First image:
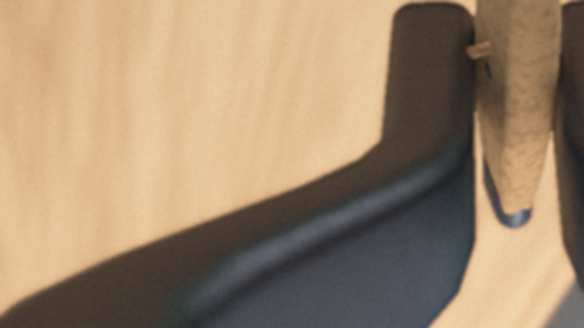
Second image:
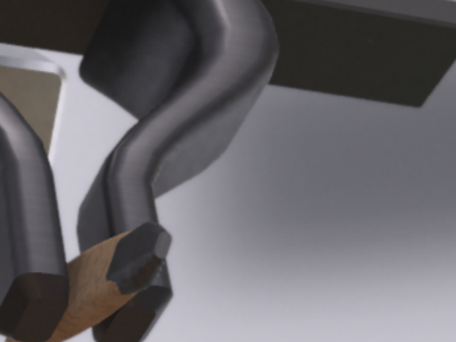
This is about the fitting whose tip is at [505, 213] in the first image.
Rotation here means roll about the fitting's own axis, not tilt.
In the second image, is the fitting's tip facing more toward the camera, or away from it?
toward
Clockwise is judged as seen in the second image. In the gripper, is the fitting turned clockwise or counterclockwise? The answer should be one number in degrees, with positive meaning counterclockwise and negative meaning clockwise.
-18
